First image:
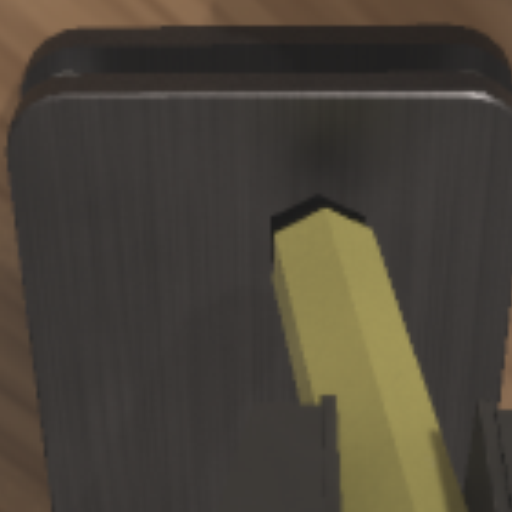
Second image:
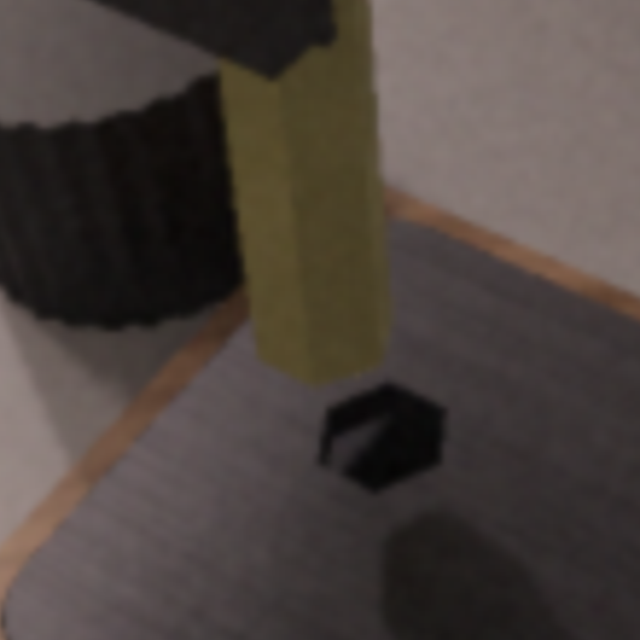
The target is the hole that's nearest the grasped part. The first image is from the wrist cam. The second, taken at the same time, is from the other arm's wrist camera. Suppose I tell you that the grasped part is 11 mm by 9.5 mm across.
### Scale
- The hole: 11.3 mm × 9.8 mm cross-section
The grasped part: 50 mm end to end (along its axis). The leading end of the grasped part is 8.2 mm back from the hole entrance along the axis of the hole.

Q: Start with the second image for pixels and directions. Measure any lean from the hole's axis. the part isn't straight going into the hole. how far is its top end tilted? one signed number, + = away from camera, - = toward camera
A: +7°

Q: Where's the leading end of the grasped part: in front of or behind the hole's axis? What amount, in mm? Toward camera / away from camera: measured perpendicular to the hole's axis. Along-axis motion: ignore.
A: behind, 3.1 mm

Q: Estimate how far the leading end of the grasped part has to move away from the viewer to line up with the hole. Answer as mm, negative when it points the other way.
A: -3.1

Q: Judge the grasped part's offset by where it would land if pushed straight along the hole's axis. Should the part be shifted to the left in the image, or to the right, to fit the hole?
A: It should be shifted to the right.

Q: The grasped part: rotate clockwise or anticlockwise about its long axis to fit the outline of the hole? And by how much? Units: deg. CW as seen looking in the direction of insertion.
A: anticlockwise, 2 deg

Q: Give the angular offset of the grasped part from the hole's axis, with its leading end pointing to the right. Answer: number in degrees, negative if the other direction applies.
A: -4

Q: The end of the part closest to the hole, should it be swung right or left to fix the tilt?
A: It should be swung right.

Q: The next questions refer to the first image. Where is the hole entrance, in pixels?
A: [317, 239]

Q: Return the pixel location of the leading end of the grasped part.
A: [321, 251]

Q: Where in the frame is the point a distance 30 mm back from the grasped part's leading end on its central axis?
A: [376, 450]

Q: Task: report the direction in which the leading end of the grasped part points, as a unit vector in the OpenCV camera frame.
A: [-0.10, -0.57, 0.82]

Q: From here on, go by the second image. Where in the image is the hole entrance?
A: [382, 435]

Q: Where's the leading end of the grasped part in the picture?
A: [326, 345]

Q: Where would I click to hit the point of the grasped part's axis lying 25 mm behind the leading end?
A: [298, 73]

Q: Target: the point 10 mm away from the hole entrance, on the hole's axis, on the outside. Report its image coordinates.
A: [367, 353]

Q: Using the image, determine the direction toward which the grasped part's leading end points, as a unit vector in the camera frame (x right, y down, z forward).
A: [-0.04, 0.66, 0.75]

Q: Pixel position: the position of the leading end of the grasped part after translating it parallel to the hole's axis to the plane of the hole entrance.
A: [340, 413]

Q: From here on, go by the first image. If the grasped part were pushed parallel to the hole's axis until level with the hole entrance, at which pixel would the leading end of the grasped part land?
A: [319, 205]

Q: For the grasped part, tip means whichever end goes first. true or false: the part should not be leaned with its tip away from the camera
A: true

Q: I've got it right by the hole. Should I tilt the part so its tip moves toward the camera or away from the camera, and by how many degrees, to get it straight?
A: Tip toward the camera, 2°
